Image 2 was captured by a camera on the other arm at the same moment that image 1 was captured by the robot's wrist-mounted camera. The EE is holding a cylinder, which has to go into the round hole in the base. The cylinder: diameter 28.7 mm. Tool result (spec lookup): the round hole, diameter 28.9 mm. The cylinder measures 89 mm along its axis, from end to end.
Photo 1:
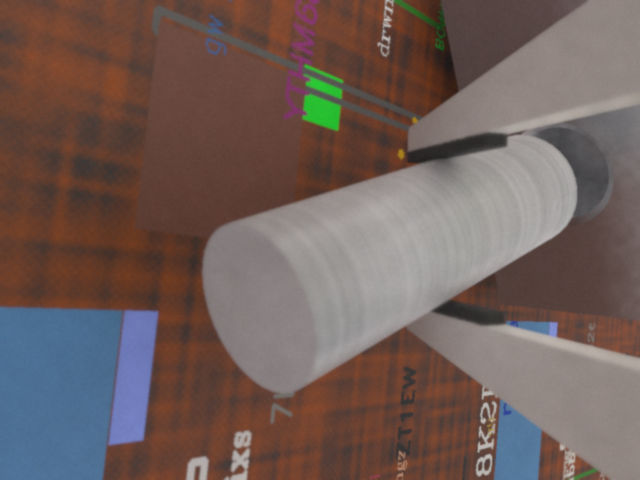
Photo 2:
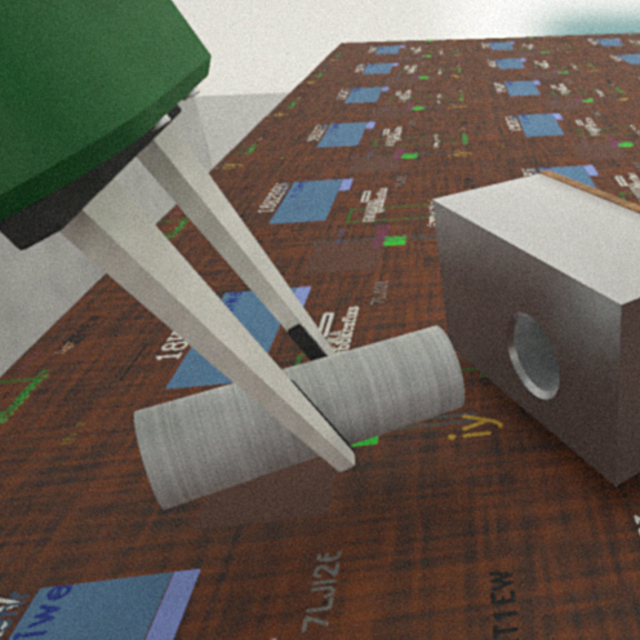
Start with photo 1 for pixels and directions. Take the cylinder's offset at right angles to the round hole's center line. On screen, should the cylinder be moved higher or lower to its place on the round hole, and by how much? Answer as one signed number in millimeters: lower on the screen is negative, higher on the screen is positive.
-7 mm
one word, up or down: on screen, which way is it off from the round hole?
up
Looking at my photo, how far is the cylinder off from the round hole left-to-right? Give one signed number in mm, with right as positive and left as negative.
+3 mm
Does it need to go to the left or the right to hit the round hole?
left
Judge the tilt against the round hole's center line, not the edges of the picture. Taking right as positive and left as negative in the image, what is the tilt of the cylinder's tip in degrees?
3°
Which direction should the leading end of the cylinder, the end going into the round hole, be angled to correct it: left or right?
left
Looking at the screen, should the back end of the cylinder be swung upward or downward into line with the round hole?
downward
